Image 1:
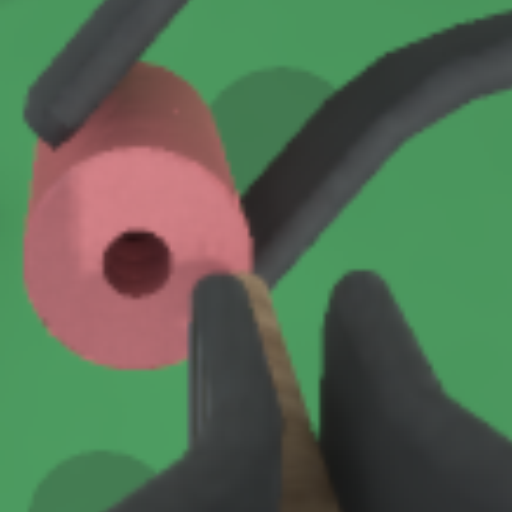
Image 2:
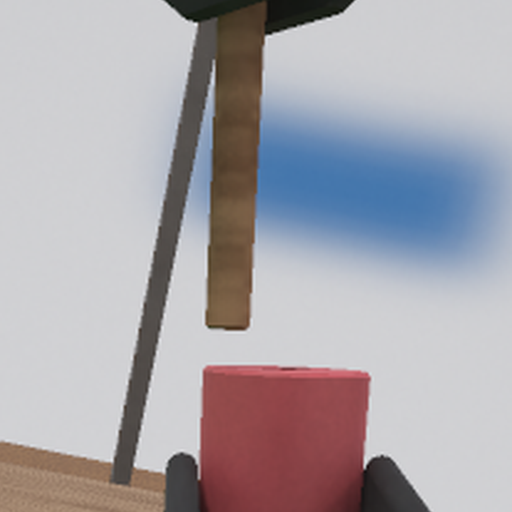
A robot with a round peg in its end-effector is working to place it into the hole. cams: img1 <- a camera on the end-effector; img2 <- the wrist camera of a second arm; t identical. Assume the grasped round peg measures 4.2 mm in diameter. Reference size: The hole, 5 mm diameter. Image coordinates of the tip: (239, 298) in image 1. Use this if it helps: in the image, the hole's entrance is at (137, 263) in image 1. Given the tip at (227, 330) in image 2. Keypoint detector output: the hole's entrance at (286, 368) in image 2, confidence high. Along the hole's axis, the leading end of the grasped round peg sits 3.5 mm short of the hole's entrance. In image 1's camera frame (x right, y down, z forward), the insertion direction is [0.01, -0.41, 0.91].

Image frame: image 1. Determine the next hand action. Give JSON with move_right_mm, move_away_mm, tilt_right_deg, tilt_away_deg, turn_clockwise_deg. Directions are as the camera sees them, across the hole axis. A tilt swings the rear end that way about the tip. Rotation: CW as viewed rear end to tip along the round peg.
{"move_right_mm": -6.6, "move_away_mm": -2.7, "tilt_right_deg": 0, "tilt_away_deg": 0, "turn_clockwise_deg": 0}
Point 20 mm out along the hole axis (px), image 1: (146, 364)
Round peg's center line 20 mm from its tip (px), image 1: (268, 408)
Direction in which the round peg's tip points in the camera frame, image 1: [0.00, -0.41, 0.91]
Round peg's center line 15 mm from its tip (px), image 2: (235, 156)
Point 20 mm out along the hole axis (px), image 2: (299, 149)
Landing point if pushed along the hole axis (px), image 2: (225, 368)
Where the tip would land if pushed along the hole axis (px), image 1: (234, 283)

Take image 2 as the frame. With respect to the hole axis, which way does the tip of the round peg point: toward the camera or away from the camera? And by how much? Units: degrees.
Away, 0.1°
